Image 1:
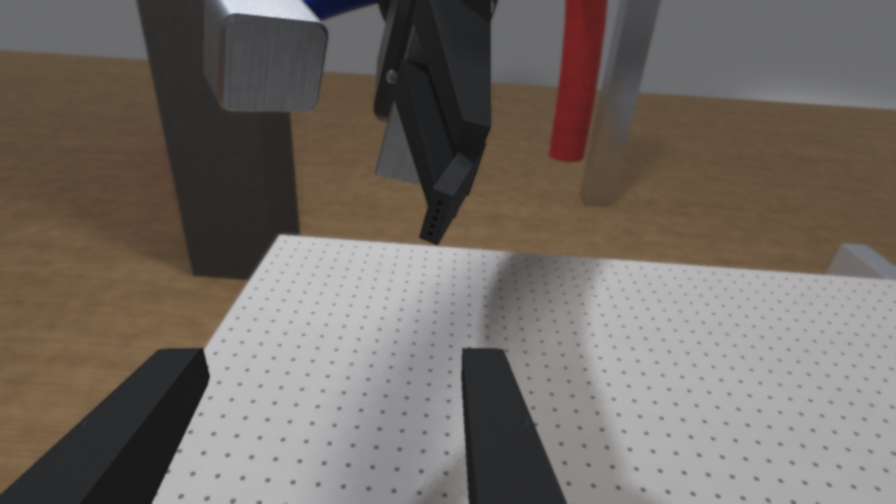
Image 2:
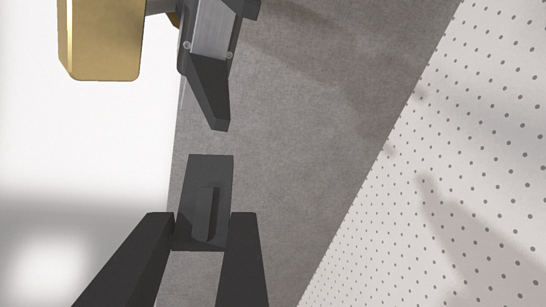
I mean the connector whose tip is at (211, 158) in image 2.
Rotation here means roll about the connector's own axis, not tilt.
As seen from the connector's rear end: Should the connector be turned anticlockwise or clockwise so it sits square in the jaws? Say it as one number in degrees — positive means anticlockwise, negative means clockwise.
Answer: 3

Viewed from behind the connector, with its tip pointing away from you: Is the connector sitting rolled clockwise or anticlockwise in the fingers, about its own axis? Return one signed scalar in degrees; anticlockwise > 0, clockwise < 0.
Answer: -3
